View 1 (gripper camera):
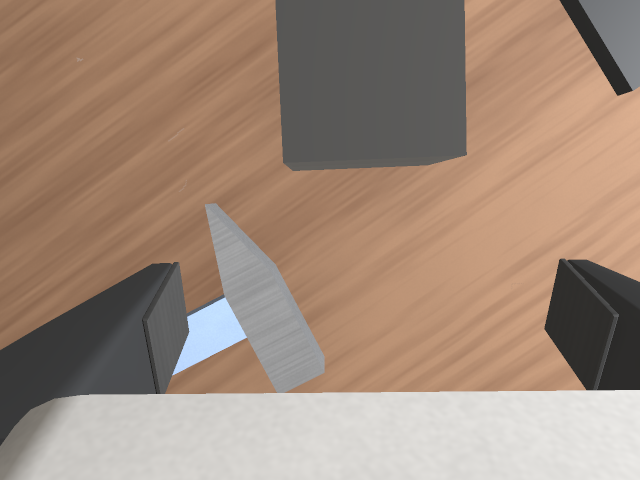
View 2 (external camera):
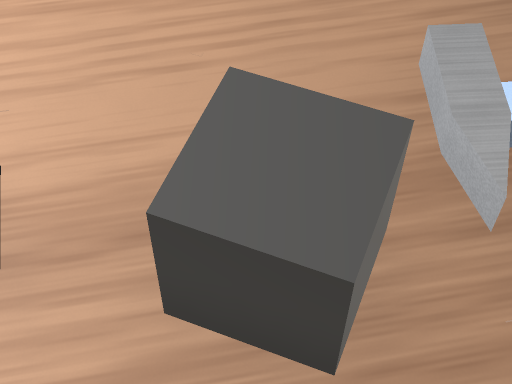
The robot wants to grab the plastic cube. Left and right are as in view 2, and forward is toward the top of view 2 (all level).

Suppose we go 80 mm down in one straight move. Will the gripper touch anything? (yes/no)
no
